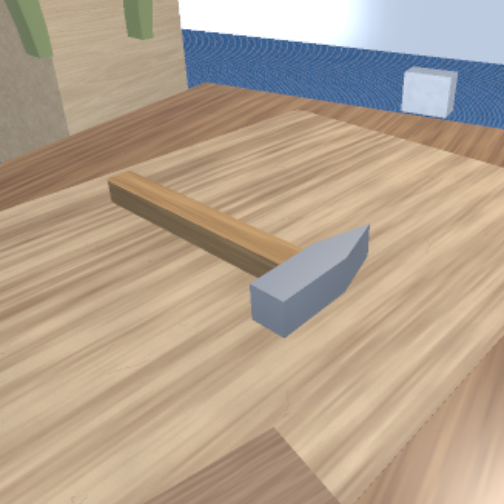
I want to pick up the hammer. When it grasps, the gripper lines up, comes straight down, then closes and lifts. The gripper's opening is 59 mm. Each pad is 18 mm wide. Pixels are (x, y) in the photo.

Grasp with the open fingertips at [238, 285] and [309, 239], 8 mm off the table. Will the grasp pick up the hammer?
Yes.
